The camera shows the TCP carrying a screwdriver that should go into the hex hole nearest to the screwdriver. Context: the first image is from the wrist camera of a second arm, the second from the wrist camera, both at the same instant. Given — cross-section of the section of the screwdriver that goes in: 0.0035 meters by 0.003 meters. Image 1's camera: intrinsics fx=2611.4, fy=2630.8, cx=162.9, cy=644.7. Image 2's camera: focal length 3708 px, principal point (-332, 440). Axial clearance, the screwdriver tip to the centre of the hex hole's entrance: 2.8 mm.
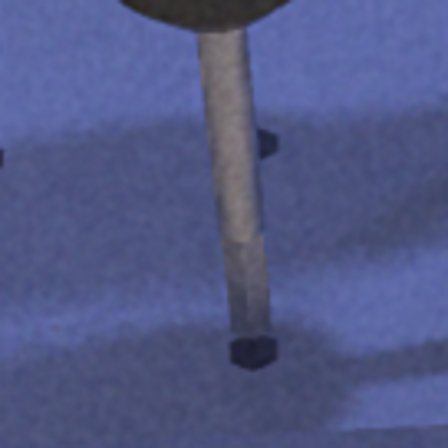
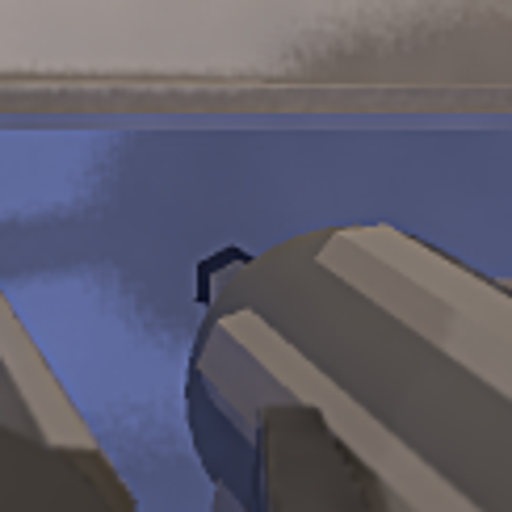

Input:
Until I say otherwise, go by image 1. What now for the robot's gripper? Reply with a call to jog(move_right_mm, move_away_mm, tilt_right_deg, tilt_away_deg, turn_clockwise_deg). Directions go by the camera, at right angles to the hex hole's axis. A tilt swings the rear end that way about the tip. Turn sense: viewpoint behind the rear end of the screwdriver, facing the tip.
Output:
jog(-0.1, 0.0, 0, 0, 0)
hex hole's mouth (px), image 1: (253, 351)
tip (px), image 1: (251, 324)
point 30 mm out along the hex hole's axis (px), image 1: (222, 35)
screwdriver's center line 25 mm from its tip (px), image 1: (224, 61)
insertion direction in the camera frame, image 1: [0.09, 0.61, 0.79]
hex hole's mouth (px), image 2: (230, 283)
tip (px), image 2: (236, 291)
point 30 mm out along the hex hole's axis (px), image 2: (323, 366)
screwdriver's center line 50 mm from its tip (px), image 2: (422, 452)
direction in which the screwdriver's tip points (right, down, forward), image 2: [0.00, -0.17, 0.99]
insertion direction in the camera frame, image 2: [0.01, -0.17, 0.99]
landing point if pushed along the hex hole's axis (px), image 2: (229, 284)
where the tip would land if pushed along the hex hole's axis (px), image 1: (254, 350)
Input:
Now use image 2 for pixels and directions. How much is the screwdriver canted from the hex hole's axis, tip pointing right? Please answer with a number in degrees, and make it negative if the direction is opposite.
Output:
-0.3
